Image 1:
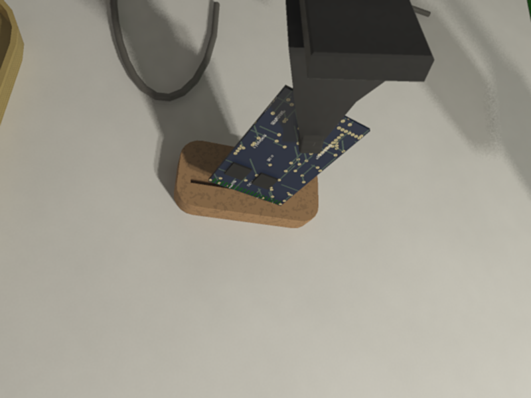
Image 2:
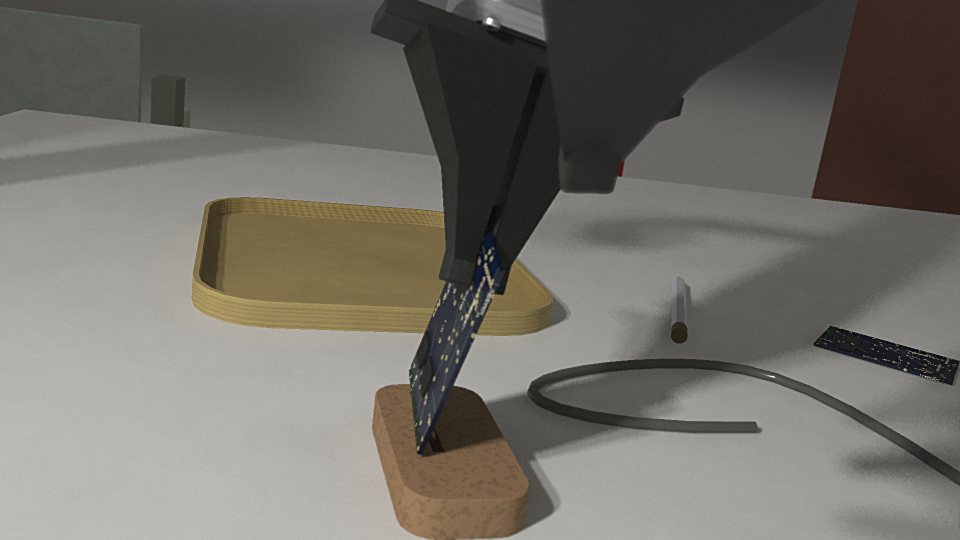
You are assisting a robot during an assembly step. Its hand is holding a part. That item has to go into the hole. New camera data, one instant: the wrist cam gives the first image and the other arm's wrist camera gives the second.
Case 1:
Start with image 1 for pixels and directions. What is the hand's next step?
Tilt the part's upper end 14.1° left and 10.5° down in the image, pivoting on its leading end. Turn it 3.2° counterclockwise, as seen from its upper end. Move the part 5.3 mm left and 5.4 mm up in the image. Then guide it straight in.
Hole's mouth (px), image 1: (232, 186)
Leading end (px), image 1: (246, 193)
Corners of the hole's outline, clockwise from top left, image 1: (191, 176), (272, 189), (272, 195), (190, 182)
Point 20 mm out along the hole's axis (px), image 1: (243, 169)
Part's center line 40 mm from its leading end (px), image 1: (293, 145)
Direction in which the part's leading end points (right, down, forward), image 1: [-0.53, 0.48, 0.70]
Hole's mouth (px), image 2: (425, 419)
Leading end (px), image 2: (414, 410)
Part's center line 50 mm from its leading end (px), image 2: (473, 275)
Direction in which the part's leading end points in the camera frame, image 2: [-0.36, 0.83, 0.42]
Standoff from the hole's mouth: 5.8 mm
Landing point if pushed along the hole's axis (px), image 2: (412, 427)
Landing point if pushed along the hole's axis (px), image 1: (242, 197)
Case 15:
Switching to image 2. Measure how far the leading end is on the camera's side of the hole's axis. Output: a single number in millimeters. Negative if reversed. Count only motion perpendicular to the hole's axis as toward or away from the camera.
6.6
